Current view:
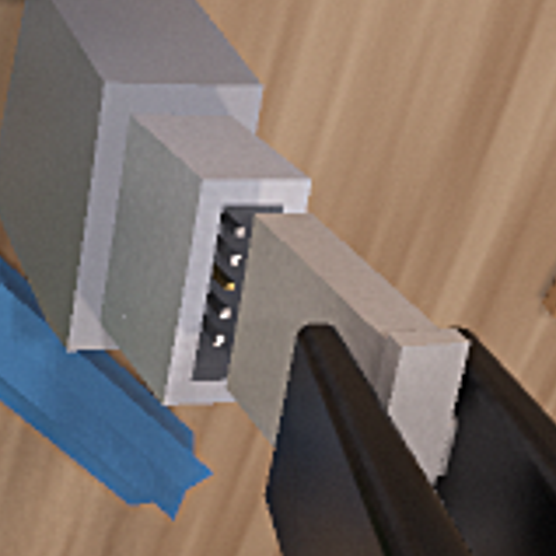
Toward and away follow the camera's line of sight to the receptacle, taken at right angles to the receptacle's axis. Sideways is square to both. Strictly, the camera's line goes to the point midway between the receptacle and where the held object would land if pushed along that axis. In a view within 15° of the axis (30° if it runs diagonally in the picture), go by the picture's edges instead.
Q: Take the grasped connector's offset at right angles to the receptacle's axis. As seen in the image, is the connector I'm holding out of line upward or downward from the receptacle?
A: upward
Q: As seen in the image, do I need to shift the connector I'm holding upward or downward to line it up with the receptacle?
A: downward
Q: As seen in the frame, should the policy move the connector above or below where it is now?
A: Below
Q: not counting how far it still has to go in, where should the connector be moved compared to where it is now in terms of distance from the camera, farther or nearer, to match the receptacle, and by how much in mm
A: farther, 1.2 mm
